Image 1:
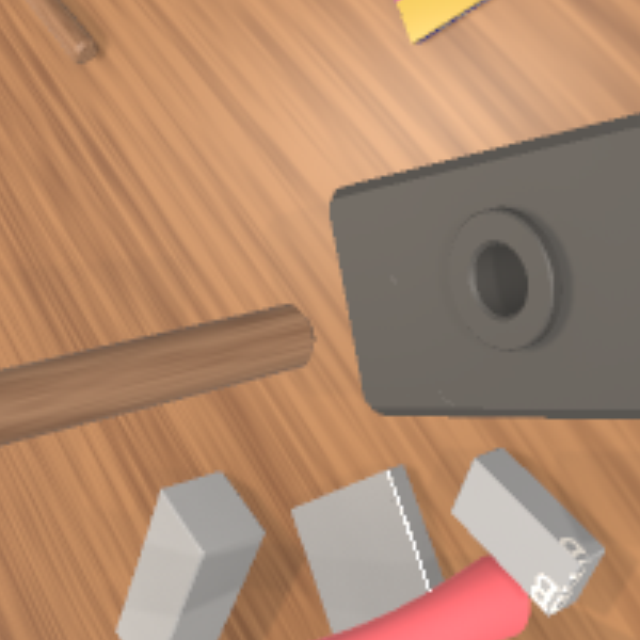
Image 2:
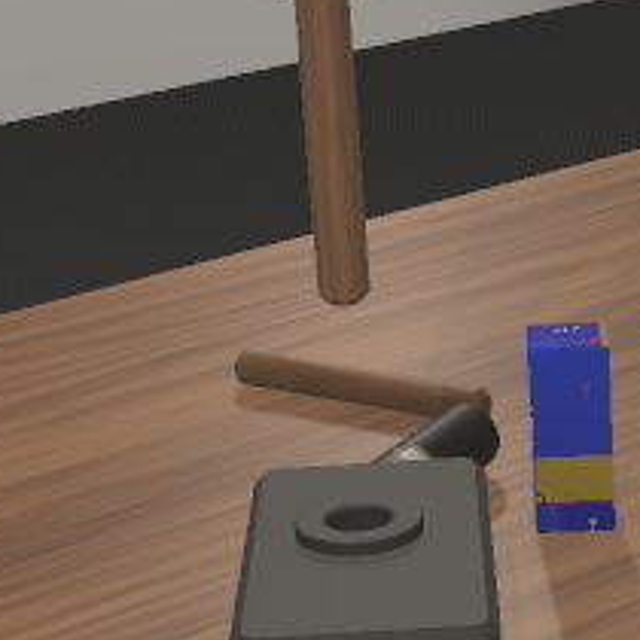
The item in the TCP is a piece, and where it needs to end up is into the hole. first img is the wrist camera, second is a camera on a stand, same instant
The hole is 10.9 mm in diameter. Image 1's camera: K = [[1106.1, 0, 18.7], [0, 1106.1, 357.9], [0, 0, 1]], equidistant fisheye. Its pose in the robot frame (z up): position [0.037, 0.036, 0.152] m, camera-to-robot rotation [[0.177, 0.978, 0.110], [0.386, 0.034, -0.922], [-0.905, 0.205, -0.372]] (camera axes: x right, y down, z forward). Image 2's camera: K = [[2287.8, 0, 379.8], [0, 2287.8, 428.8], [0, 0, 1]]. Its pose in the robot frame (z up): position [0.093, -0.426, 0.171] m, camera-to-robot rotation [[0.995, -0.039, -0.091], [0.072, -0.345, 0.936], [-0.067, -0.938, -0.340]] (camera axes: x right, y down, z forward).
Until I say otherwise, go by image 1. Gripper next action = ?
It's lined up and straight, so slide it straight in.
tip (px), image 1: (301, 333)
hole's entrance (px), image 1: (497, 281)
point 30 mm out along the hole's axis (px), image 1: (348, 318)
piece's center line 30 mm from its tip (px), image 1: (97, 384)
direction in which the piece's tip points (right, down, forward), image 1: [0.91, -0.20, 0.37]
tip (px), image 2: (344, 301)
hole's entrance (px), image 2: (358, 517)
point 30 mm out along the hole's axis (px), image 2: (345, 344)
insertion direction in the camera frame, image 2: [0.07, 0.94, 0.34]
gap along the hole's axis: 38 mm
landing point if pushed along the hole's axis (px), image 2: (361, 519)
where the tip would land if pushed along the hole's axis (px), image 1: (494, 284)
